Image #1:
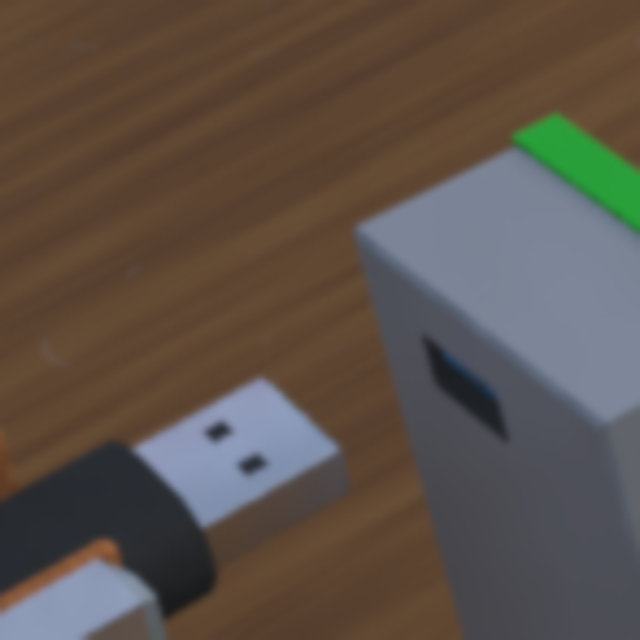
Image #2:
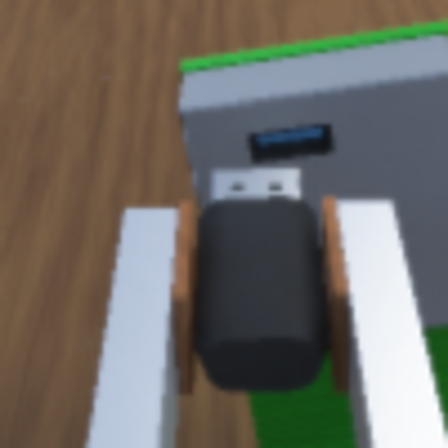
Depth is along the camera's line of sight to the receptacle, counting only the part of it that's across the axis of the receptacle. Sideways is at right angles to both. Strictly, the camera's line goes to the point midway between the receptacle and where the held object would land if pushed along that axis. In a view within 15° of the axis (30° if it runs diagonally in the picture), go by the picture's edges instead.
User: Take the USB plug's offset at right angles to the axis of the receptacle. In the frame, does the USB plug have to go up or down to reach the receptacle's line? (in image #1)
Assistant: It has to go down in the frame.
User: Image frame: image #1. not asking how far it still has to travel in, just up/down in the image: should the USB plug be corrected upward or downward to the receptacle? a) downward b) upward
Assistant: a
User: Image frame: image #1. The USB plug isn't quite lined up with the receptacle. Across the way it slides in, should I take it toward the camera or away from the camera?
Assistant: toward
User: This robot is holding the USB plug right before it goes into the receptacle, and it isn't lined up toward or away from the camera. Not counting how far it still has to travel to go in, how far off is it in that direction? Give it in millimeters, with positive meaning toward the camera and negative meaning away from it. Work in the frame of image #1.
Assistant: -4.4 mm
